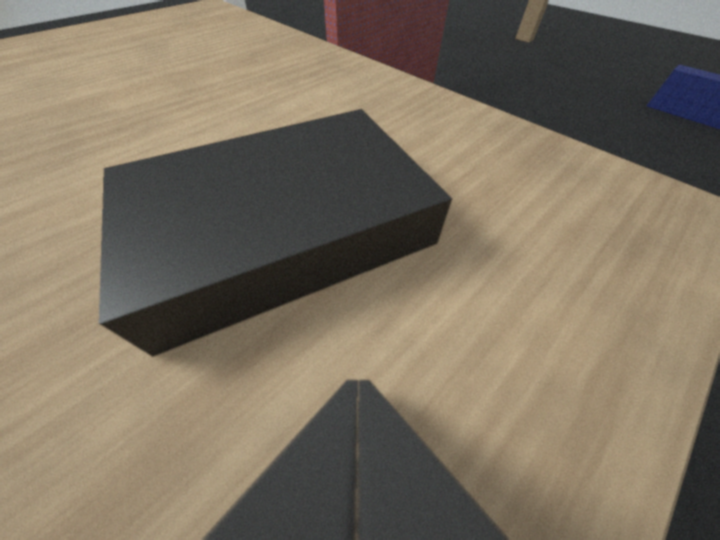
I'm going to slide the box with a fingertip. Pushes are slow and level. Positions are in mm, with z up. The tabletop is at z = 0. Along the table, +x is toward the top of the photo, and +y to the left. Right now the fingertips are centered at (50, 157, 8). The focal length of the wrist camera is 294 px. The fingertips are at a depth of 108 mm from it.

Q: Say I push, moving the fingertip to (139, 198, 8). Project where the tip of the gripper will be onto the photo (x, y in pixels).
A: (283, 221)

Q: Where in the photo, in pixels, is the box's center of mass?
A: (278, 207)

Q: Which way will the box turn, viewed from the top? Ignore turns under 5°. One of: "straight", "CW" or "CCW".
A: straight

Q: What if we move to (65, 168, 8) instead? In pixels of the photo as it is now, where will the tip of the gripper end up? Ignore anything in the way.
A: (330, 355)
